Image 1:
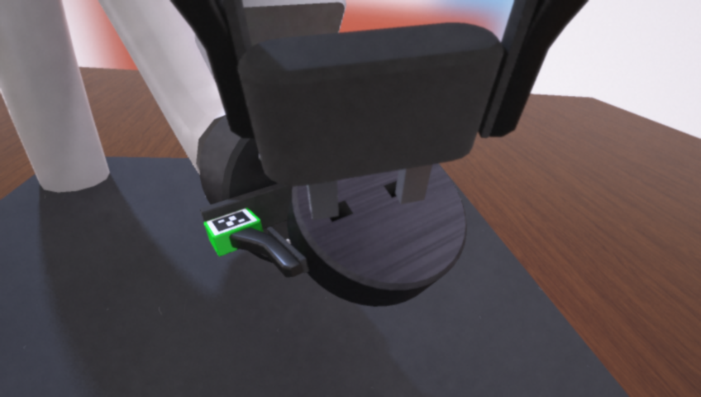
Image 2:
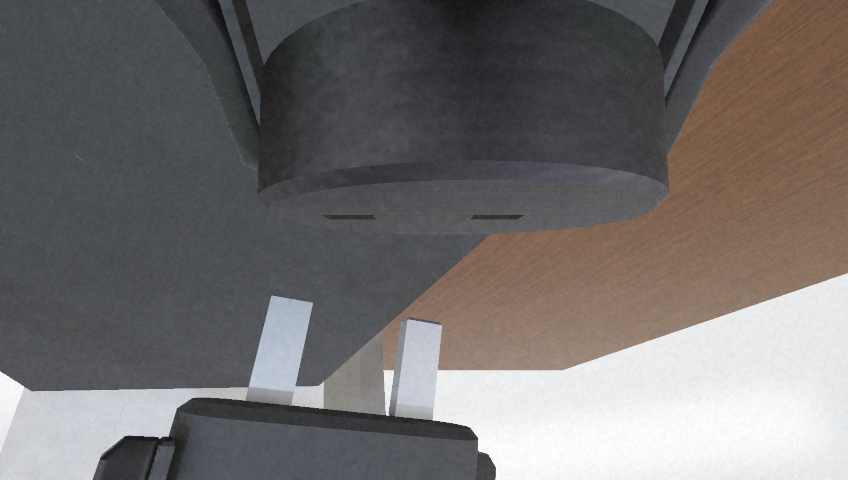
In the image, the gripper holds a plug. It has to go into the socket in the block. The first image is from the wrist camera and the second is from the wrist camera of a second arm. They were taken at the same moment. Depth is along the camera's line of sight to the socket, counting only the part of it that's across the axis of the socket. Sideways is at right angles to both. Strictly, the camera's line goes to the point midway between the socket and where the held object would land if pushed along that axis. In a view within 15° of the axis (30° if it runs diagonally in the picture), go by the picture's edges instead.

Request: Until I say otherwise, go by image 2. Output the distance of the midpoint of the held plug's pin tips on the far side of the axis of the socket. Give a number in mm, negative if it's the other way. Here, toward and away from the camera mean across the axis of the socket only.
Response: 8.7

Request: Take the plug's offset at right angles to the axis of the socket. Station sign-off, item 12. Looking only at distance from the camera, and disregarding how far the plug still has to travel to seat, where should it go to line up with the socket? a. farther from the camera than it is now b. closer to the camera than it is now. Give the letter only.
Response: b

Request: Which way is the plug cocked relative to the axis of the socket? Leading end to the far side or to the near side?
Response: far side

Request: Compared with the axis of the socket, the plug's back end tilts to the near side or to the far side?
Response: near side

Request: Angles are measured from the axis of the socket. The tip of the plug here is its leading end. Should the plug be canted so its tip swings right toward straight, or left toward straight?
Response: Left

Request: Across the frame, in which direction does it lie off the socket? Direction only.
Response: left

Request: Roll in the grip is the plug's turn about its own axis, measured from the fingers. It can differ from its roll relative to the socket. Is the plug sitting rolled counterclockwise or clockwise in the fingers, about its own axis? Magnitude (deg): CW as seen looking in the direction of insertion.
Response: 13° counterclockwise

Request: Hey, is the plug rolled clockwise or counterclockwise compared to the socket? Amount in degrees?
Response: 19° clockwise
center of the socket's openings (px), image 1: x=369, y=199
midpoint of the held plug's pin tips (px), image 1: x=367, y=205
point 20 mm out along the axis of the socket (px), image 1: x=391, y=157
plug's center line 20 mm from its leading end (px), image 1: x=371, y=139
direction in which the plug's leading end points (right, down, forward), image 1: [0.00, 0.69, 0.72]
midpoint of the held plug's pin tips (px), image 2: x=360, y=309
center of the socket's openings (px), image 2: x=423, y=217
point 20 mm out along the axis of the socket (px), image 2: x=423, y=352
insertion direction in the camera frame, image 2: [0.00, -1.00, 0.08]
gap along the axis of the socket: 14.6 mm
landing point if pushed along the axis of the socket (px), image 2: x=361, y=223
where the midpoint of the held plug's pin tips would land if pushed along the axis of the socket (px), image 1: x=353, y=232
